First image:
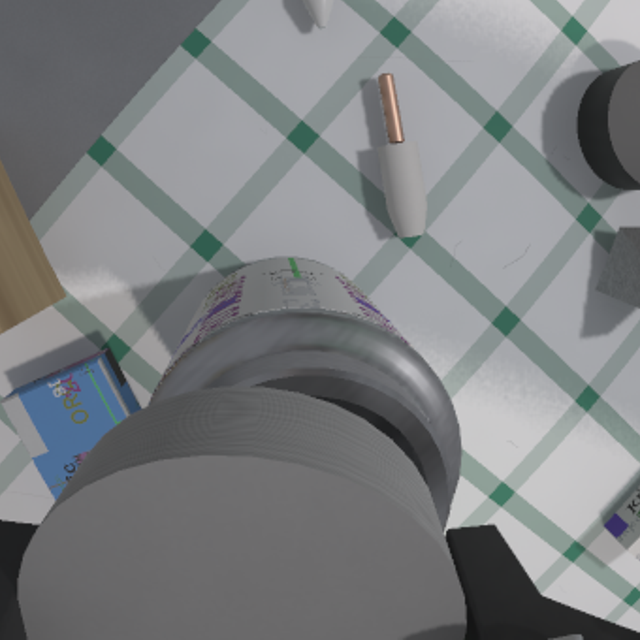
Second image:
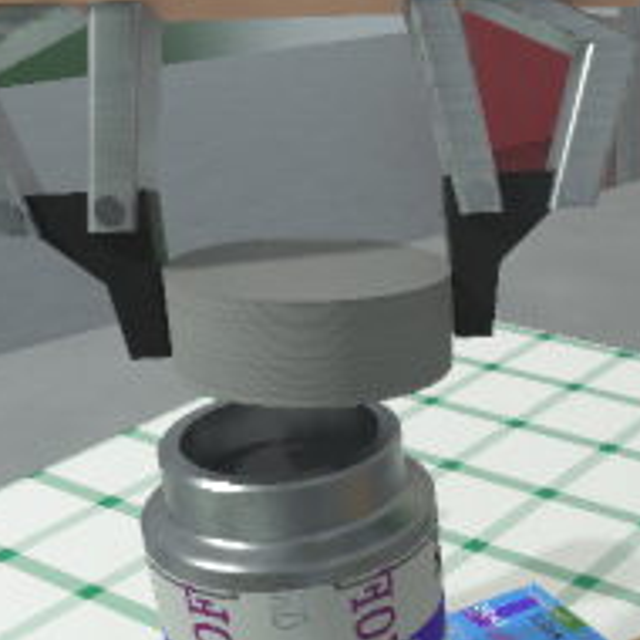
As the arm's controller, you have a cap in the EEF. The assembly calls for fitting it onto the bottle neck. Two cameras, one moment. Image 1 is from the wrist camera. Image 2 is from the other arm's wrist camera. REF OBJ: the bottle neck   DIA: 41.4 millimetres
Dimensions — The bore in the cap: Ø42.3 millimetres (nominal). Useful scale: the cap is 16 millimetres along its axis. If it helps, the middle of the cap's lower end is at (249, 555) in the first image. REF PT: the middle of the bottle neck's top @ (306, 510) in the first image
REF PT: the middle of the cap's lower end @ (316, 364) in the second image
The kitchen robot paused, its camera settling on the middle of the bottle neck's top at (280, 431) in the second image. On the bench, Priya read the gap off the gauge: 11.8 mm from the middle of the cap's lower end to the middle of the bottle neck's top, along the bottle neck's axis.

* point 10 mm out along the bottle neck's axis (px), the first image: (310, 547)
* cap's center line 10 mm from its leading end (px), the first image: (241, 607)
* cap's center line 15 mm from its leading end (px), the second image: (310, 274)
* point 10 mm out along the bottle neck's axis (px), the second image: (272, 377)
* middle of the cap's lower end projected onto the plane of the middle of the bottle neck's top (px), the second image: (324, 428)
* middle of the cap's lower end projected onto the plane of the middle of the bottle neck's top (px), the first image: (250, 510)

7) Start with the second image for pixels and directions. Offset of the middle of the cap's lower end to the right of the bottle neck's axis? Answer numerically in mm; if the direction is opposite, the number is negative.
7.5

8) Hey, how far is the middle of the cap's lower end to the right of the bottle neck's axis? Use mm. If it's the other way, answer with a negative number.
7.5

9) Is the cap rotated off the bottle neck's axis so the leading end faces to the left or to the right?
left

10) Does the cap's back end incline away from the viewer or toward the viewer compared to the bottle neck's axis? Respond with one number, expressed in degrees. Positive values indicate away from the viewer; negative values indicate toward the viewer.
4

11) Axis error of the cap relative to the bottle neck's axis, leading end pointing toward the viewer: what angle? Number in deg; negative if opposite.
4
